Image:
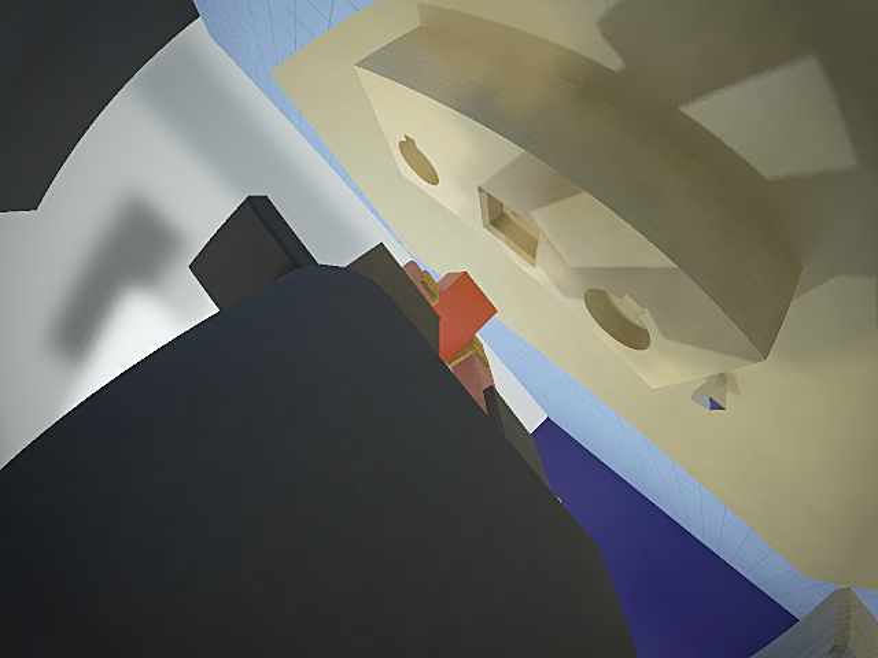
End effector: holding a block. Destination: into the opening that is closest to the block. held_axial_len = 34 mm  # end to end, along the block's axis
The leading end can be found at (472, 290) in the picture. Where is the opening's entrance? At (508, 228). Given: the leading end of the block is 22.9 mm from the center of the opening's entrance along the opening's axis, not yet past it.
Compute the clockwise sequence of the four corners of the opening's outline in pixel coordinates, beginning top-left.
(482, 191), (536, 232), (531, 263), (486, 226)

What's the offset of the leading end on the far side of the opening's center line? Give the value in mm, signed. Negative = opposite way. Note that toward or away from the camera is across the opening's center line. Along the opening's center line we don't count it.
12

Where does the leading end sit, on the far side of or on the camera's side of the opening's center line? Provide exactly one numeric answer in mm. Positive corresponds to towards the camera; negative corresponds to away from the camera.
-12

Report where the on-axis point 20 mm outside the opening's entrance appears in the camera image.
(469, 265)

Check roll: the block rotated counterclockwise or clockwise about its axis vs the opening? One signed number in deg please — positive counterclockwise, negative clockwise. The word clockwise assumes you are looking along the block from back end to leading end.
-34

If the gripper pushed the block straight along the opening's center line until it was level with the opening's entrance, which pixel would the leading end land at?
(513, 250)

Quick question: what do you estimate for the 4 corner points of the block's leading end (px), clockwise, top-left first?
(449, 272), (466, 271), (497, 310), (477, 306)

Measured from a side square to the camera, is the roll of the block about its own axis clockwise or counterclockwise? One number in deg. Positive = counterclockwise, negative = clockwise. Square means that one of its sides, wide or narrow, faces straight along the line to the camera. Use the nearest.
-16

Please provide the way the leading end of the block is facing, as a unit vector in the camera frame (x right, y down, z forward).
[0.72, -0.68, 0.15]

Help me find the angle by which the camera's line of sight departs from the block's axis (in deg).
75°

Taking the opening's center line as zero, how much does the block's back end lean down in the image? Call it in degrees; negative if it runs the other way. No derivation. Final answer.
-1

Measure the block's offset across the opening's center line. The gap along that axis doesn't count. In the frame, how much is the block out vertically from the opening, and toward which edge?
7 mm, toward the bottom edge

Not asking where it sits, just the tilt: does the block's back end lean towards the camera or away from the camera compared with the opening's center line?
Towards

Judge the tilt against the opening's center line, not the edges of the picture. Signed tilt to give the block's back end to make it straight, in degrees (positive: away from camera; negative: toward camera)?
+4°

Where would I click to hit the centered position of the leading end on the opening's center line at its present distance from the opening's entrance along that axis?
(463, 271)

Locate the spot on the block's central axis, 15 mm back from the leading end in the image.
(444, 317)
